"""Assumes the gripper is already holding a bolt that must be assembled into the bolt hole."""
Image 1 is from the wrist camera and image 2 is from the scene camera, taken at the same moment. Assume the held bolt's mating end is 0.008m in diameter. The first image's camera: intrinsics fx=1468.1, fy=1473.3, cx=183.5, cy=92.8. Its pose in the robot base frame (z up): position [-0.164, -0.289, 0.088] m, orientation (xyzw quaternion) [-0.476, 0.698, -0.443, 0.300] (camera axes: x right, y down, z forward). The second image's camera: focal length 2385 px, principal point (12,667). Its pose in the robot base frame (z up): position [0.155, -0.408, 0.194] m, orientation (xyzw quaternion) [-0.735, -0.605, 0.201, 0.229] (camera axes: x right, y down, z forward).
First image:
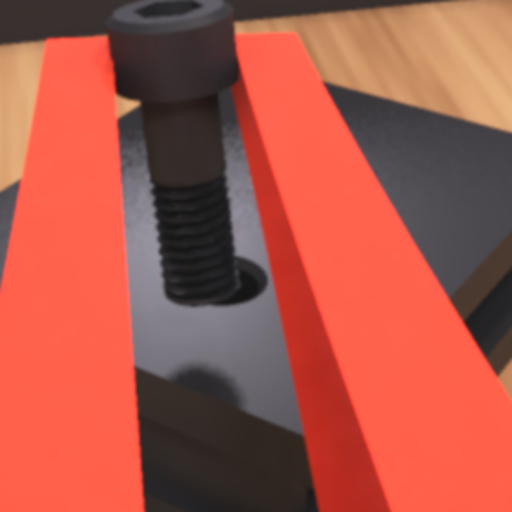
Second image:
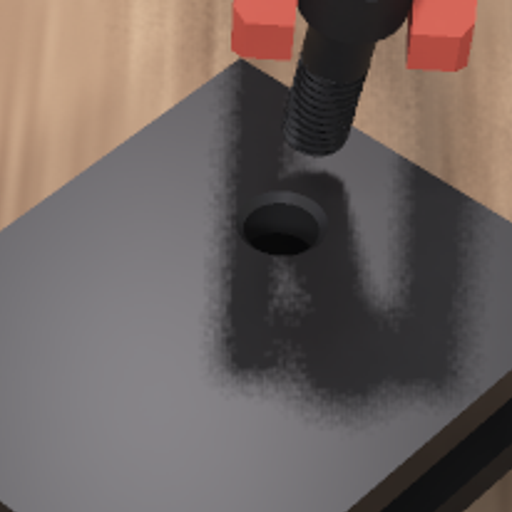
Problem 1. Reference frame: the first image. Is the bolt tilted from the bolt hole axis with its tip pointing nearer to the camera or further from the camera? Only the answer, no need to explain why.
nearer

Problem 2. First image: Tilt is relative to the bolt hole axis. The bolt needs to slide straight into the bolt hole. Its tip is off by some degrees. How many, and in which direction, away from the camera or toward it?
8 degrees, toward the camera.

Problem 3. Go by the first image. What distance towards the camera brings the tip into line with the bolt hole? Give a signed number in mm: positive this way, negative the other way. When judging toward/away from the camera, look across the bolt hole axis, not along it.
-10.4

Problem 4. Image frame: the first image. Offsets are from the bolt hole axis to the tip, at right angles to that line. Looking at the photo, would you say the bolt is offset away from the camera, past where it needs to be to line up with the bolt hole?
No

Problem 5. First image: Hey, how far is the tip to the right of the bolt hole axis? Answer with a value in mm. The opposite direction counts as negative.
-1.9
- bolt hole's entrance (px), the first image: (219,279)
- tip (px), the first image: (201,291)
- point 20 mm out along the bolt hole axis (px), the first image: (222,115)
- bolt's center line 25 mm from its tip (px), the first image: (174,56)
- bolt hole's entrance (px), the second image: (282,223)
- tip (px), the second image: (314,131)
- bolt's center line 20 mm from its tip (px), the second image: (347,13)
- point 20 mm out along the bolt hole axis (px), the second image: (295,88)
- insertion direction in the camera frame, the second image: [0.02, 0.58, 0.81]
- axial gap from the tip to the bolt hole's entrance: 5.1 mm
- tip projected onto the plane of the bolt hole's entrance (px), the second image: (310,164)
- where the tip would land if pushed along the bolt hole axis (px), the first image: (201,333)
